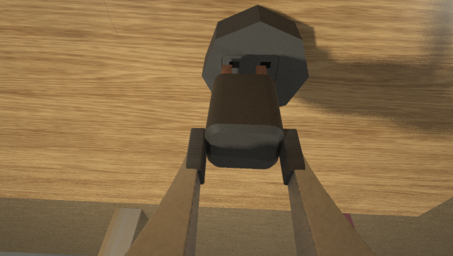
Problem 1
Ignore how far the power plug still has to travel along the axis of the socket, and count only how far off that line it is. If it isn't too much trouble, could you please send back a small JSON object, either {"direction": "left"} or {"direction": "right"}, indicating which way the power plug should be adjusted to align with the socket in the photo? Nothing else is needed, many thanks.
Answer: {"direction": "right"}

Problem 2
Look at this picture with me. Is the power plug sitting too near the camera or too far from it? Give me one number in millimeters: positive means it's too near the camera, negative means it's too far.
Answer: +5 mm

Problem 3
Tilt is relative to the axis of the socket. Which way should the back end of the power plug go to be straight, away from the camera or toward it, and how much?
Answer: Away from the camera, 3 degrees.
